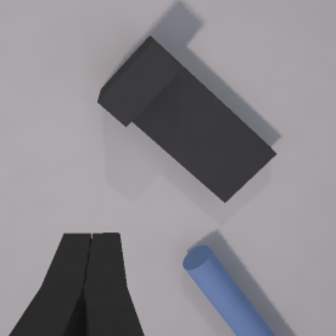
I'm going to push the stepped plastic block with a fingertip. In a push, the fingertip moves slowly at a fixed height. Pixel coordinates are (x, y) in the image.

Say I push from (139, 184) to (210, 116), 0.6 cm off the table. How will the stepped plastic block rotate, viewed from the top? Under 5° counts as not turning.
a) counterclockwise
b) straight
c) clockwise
a
